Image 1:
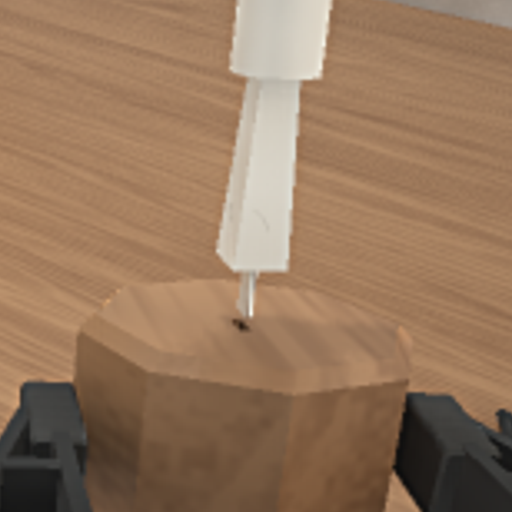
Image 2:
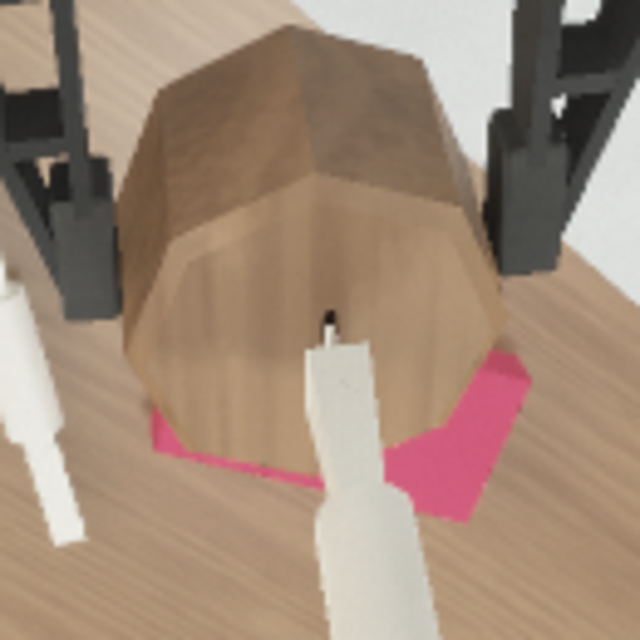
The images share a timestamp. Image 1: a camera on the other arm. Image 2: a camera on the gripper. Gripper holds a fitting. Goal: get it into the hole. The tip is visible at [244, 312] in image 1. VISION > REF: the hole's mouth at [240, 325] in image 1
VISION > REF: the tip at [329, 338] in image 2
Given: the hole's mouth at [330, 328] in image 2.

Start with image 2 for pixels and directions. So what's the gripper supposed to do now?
It's lined up and straight, so push it straight in.
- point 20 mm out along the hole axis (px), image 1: [260, 172]
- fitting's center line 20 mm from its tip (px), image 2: [351, 458]
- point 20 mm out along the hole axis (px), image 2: [351, 446]
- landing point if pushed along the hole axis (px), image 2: [328, 328]
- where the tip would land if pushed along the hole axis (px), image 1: [242, 325]
